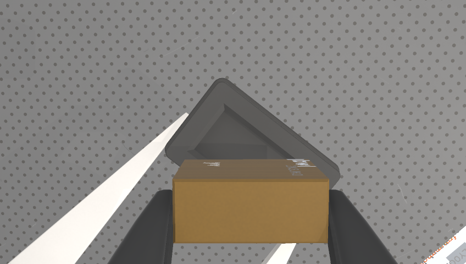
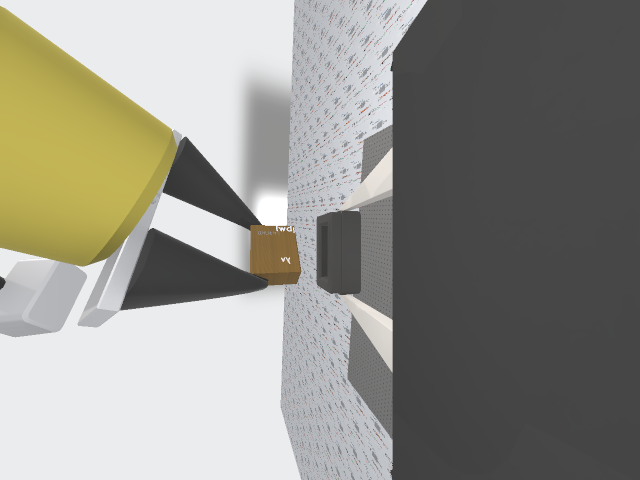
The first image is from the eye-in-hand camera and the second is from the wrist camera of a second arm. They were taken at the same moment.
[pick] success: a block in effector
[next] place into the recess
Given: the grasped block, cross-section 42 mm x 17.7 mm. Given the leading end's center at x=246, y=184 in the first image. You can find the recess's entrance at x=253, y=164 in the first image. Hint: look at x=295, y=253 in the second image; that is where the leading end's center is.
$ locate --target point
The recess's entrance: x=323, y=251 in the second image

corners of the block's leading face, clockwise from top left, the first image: x=187, y=161, x=306, y=160, x=305, y=207, x=187, y=207
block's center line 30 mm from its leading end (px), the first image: x=250, y=208
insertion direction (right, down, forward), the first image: [0.00, -0.11, 0.99]
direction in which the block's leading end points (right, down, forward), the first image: [0.00, -0.10, 0.99]
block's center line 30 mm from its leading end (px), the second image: x=255, y=254
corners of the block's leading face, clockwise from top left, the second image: x=294, y=227, x=301, y=271, x=297, y=282, x=291, y=239
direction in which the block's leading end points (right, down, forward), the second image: [0.95, 0.00, 0.30]
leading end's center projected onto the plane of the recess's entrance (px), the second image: x=324, y=253
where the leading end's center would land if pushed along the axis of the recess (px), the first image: x=244, y=171
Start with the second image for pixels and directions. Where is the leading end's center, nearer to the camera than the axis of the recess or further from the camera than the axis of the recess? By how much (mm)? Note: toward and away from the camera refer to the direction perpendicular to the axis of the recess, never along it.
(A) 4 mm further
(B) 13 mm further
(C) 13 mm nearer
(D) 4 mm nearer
D
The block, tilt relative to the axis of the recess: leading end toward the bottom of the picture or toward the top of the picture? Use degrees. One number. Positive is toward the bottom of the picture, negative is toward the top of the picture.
0
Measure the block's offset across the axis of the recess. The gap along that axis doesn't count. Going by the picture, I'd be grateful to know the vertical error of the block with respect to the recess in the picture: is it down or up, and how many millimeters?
Down, 1 mm
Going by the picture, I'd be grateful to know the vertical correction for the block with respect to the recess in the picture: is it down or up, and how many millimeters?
Up, 1 mm
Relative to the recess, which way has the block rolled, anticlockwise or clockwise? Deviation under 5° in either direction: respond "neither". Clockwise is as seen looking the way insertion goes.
anticlockwise
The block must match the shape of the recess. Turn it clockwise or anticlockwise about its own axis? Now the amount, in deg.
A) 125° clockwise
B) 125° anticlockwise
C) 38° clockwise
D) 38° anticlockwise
C
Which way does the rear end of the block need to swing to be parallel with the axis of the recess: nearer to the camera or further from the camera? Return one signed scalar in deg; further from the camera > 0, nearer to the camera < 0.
0
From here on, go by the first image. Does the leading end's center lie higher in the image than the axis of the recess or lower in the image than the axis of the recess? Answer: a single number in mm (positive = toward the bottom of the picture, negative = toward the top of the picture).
3
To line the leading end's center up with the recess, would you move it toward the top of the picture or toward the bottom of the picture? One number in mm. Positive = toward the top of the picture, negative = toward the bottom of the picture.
3
